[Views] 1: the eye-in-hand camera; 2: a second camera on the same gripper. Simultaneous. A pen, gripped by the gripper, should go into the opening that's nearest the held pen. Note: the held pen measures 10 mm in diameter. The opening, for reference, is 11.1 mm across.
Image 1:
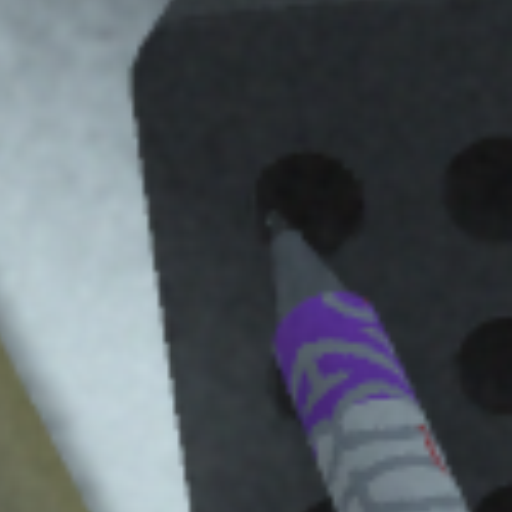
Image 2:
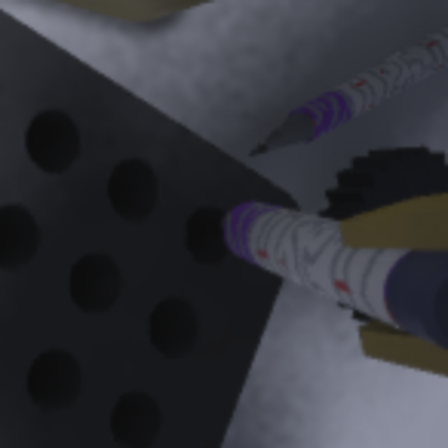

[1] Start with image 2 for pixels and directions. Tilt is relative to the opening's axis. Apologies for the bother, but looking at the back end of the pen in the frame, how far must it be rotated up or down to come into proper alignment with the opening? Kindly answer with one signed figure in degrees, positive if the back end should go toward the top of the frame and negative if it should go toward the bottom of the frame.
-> +5.7°

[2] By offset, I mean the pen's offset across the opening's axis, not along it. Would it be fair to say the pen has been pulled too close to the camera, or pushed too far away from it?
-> pushed

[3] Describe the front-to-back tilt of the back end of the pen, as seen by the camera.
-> Leaning toward the camera

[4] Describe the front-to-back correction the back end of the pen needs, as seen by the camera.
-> Leaning away from the camera

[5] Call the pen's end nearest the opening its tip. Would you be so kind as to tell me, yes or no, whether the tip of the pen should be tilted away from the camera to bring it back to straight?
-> No

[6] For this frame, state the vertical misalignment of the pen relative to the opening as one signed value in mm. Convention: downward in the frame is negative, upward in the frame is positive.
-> +2.8 mm

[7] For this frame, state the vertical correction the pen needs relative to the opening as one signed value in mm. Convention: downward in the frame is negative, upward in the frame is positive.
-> -2.8 mm
